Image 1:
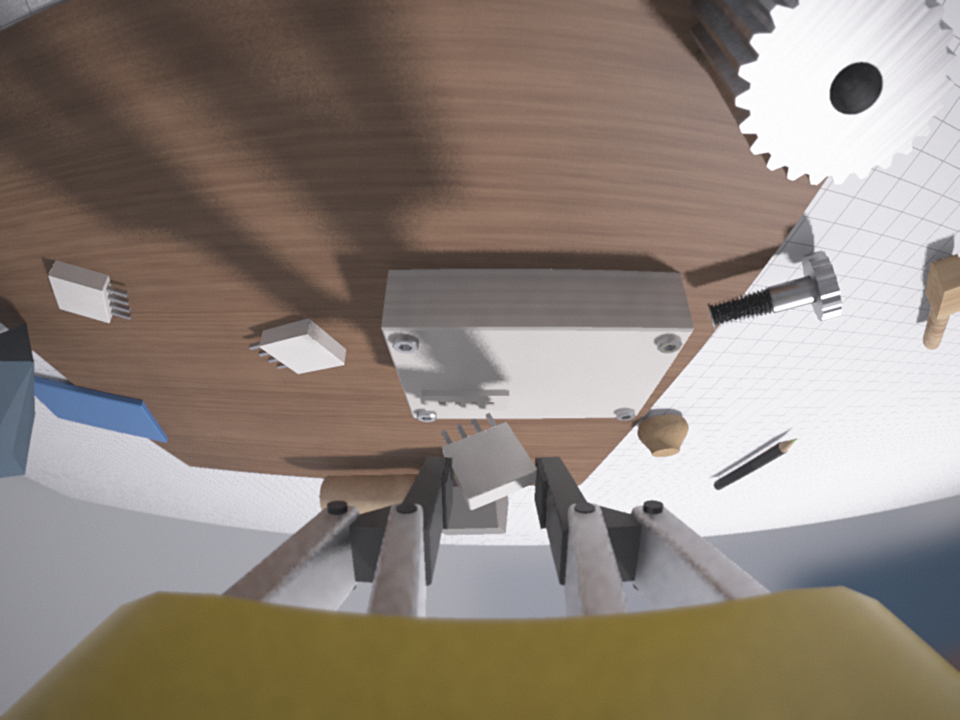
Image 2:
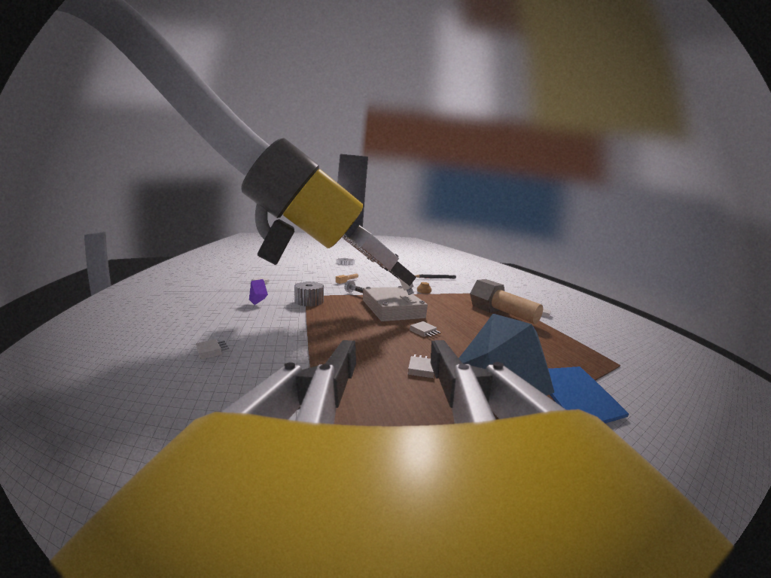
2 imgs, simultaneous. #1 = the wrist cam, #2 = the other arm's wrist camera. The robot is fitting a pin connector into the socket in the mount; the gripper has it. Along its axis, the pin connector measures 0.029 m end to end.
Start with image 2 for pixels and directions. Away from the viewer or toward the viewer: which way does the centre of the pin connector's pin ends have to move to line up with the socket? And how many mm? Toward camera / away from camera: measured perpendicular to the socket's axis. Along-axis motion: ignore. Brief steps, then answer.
Image 2: tip at [411, 294], socket at [408, 298]
Image 1: tip at [465, 423], socket at [465, 403]
Let g be the gap along the axis, d the offset away from image 2's camera, and s the offset to the right in image 2
s ≈ 3.5 mm
In image 2 it looks 5.4 mm out along the axis: 0.96 g + 0.29 d = 5.4
In image 1 it looks 0.1 mm across the axis (right is positive): 0.91 d - 0.41 s = 0.1
Solving: g = 5.1 mm, d = 1.7 mm
Final answer: Toward, 1.7 mm

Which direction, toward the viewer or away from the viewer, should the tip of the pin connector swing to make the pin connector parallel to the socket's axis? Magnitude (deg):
Away, 13°
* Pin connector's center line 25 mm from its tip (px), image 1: [498, 480]
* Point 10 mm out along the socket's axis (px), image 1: [465, 433]
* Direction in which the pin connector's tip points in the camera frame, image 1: [-0.39, -0.58, 0.71]
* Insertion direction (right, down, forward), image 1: [0.01, -0.88, 0.47]
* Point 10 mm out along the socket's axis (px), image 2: [408, 290]
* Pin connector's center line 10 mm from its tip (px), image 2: [408, 287]
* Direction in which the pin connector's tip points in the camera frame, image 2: [0.40, 0.92, -0.01]
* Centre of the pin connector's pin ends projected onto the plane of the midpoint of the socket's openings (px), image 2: [410, 298]
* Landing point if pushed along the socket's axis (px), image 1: [466, 408]

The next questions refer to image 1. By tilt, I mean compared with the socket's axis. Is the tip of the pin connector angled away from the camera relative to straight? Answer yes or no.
yes

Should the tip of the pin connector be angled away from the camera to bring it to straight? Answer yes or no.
no
